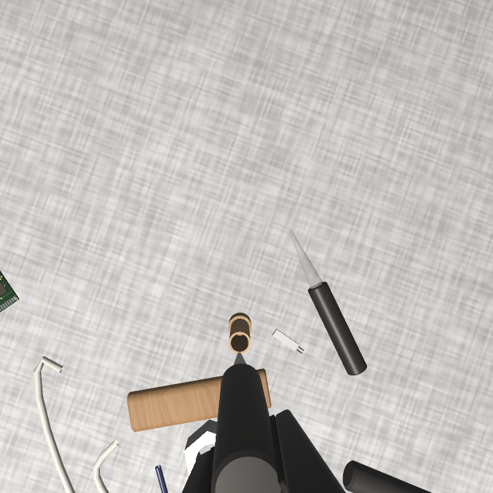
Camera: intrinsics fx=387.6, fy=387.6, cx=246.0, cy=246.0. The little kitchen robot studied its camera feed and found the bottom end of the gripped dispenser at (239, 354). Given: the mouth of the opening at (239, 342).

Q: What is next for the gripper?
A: Shift the gripped dispenser 2.9 mm toward the bottom of the picture. Then push it straight in.
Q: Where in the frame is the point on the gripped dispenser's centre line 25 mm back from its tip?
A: (240, 367)
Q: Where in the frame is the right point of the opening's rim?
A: (248, 342)
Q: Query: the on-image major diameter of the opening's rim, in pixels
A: 18
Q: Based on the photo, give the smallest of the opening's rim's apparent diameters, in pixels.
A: 18
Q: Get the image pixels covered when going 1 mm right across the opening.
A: 1.6
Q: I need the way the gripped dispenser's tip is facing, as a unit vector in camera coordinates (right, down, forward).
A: [-0.03, 0.03, 1.00]
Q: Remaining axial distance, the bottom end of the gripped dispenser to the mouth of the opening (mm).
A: Can't tell exactly when looking along the axis: roughly 35 to 61 mm. A look from the side would settle it.
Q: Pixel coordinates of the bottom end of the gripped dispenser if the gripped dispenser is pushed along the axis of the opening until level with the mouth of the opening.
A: (239, 338)
